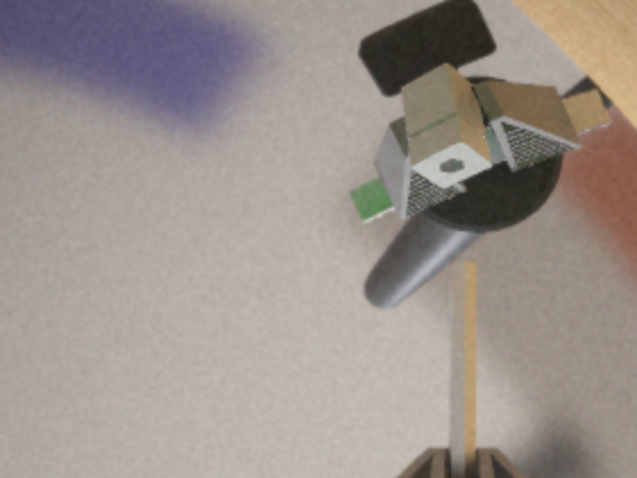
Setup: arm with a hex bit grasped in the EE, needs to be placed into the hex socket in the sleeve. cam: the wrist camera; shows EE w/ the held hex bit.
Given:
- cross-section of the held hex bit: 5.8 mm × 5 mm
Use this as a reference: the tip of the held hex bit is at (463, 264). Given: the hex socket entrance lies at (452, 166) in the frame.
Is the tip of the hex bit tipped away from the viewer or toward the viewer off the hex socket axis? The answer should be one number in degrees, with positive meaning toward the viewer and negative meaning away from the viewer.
-3
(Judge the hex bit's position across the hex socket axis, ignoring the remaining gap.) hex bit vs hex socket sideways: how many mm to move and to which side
1.1 mm, right
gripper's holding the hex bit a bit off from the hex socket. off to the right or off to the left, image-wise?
to the left
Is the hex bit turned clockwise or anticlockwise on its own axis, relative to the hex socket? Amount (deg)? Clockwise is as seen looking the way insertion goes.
Can't tell exactly from this view: probably between 28° clockwise and 11° anticlockwise. I'd look again from closer, or from another side.
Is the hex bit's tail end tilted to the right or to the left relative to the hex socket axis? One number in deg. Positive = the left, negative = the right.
8
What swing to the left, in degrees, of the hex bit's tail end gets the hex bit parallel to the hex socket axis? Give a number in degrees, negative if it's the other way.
-8
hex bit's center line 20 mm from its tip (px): (462, 348)
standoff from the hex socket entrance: 2.67 cm
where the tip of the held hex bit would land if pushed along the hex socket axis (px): (447, 167)
